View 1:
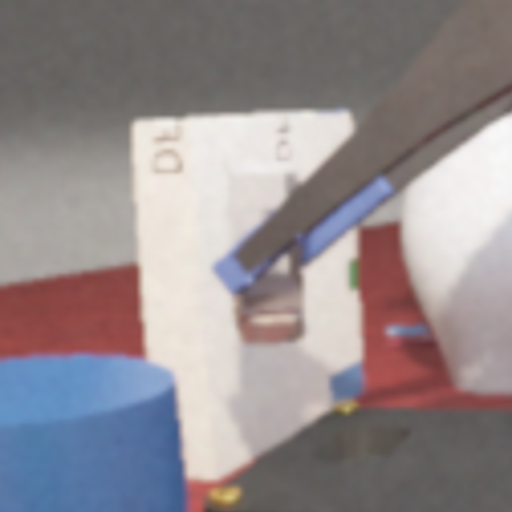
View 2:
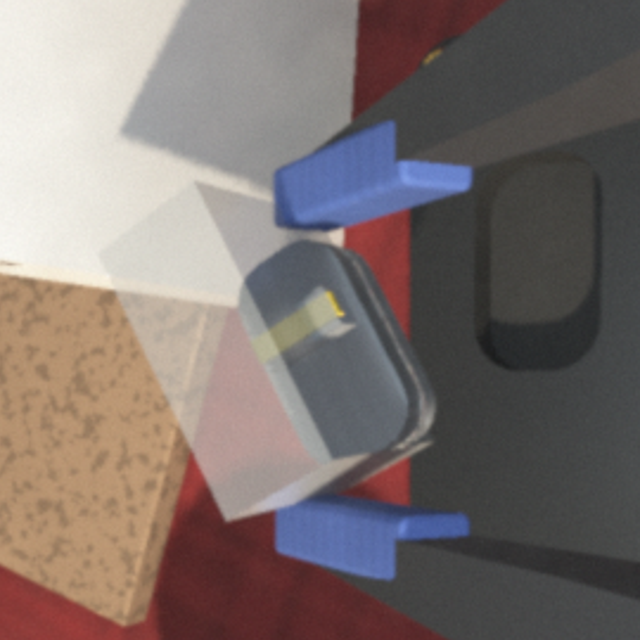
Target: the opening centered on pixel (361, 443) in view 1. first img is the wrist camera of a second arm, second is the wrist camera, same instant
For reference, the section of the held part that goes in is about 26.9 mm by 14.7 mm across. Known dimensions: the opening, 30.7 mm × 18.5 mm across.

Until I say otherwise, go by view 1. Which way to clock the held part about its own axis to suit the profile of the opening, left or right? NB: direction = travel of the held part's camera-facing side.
Left
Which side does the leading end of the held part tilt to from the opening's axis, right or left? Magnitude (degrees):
0°
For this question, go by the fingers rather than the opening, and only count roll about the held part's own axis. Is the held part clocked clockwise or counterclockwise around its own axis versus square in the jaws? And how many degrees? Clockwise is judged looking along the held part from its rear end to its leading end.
Counterclockwise, 28°
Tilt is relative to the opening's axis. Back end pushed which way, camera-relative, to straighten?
Away from the camera.
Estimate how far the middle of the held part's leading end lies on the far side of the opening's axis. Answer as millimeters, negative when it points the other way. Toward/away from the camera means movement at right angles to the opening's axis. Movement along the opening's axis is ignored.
-7.2
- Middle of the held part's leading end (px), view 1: [269, 331]
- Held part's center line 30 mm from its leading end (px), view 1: [261, 195]
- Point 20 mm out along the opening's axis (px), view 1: [356, 359]
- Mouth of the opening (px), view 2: [536, 263]
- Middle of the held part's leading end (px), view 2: [356, 355]
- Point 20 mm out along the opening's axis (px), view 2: [493, 245]
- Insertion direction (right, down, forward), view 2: [0.45, -0.08, 0.89]
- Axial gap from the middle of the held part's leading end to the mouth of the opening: 28.9 mm
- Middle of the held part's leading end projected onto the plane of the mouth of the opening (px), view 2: [436, 362]
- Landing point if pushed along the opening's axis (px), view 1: [278, 457]
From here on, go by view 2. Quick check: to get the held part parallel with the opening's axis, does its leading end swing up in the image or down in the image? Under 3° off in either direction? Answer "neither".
neither
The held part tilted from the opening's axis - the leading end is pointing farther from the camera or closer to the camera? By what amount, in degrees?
Farther, 1°
